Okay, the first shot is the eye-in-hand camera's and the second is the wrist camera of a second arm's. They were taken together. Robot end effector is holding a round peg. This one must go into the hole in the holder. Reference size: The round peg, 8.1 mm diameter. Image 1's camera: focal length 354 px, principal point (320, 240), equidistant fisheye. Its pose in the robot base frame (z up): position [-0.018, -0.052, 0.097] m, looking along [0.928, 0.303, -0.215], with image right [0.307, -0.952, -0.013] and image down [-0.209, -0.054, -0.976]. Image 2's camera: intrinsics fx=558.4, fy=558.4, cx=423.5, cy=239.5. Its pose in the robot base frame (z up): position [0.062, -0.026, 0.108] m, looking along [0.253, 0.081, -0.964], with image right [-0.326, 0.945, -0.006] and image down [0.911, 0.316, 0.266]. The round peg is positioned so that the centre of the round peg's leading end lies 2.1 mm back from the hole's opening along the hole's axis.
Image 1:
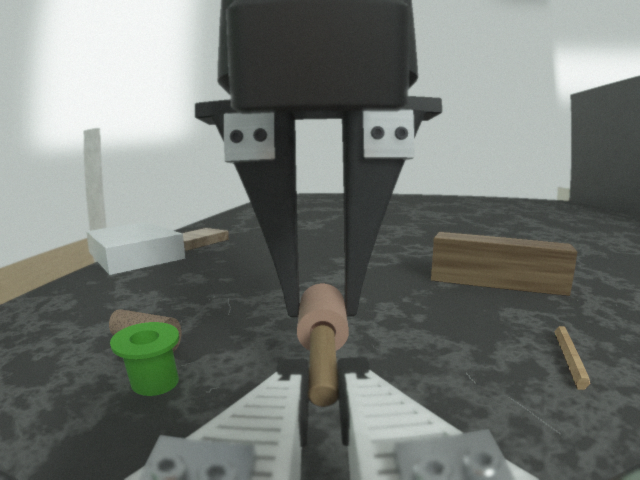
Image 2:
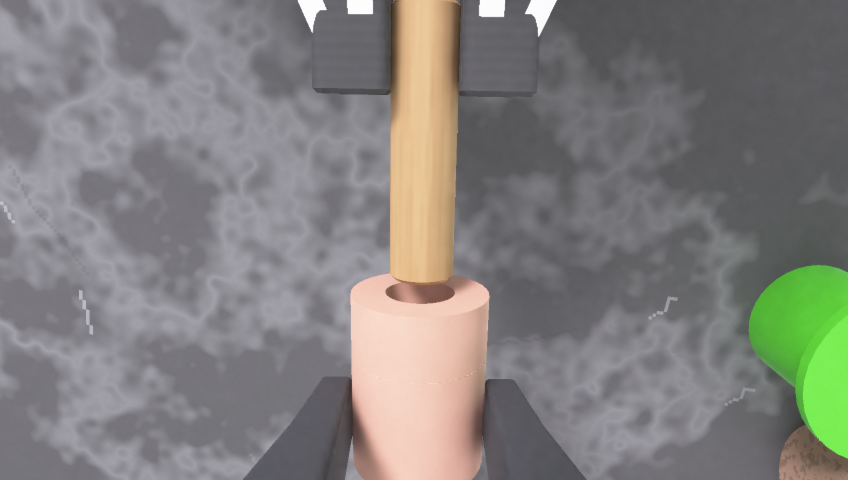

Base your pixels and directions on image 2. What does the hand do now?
It's lined up and straight, so slide it straight in.
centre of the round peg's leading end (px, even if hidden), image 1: (322, 335)
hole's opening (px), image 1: (322, 332)
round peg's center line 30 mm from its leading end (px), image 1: (323, 389)
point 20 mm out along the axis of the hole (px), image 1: (323, 364)
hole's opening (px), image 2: (420, 291)
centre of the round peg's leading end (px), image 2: (421, 276)
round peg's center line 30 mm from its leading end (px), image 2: (425, 30)
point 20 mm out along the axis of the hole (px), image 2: (422, 135)
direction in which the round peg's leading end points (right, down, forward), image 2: [-0.02, 0.97, 0.24]
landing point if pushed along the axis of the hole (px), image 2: (421, 291)
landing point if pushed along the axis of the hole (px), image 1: (322, 332)
